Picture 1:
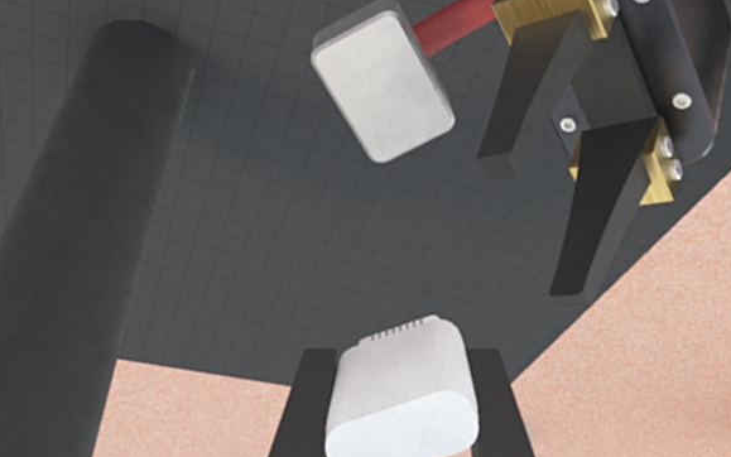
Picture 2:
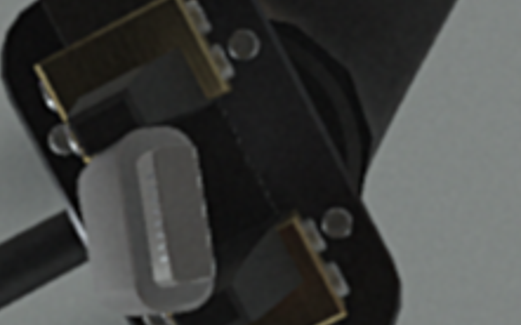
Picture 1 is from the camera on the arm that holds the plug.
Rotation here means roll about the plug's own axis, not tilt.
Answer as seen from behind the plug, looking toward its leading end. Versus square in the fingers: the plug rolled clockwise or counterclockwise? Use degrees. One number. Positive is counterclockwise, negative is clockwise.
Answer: +20

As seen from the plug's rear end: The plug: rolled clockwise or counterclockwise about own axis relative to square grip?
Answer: counterclockwise

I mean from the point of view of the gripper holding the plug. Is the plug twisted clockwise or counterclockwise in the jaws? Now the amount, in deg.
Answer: 20° counterclockwise

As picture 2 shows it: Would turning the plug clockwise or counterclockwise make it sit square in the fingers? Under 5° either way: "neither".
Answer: counterclockwise

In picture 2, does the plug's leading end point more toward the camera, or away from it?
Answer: toward
